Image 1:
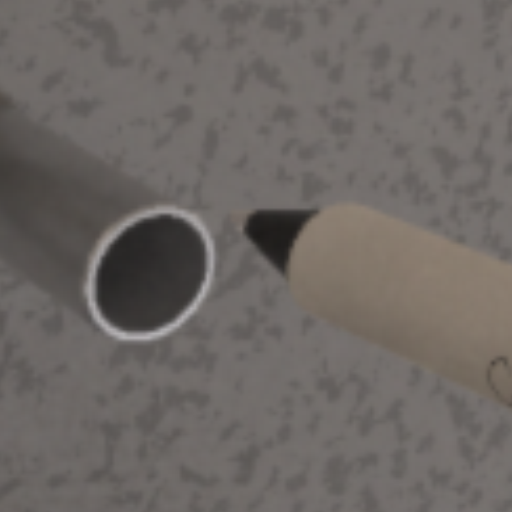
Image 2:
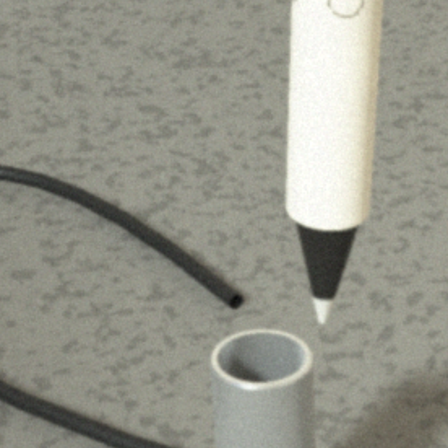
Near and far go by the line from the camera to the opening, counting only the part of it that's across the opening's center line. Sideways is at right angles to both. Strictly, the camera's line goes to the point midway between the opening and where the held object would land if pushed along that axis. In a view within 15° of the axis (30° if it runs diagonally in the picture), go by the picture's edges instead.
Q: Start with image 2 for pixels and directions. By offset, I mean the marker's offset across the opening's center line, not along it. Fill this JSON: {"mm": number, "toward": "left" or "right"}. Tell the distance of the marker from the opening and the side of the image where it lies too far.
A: {"mm": 10, "toward": "right"}

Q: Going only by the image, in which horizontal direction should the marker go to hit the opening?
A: Leftward

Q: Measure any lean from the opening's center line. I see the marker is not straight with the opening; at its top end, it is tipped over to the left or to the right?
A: It is tipped to the right.

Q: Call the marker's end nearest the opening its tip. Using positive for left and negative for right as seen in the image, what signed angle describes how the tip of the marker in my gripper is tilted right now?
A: 3°

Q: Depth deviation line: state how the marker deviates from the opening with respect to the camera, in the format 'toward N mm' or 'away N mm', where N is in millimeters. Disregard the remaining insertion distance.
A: toward 3 mm

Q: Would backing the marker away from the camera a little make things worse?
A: No
